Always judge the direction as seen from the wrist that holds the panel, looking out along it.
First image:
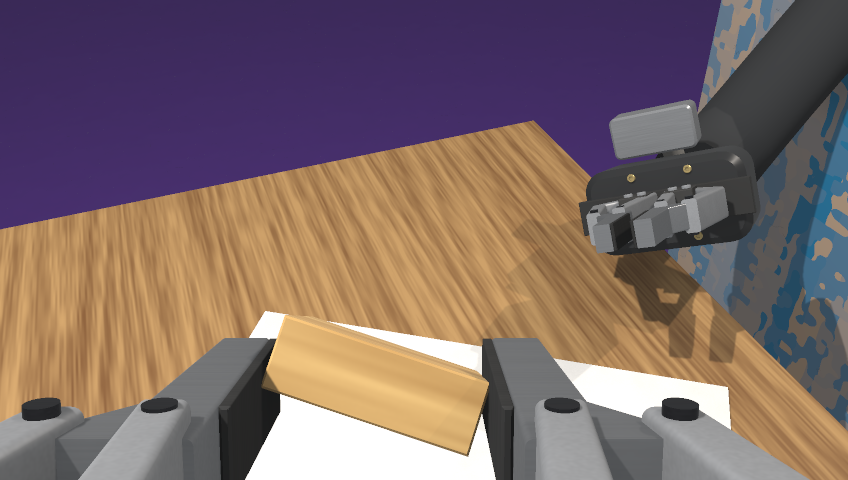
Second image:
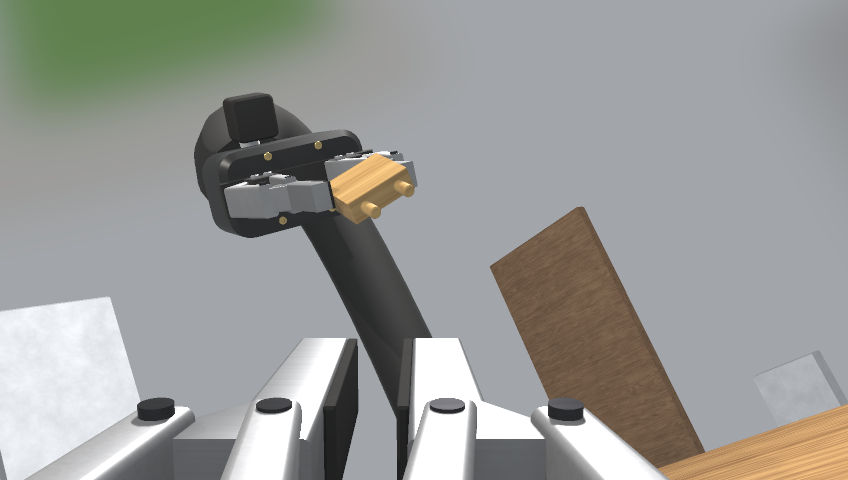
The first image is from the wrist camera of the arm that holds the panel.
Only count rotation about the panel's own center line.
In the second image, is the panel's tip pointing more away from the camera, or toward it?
toward

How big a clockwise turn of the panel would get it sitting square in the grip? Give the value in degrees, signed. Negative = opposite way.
-18
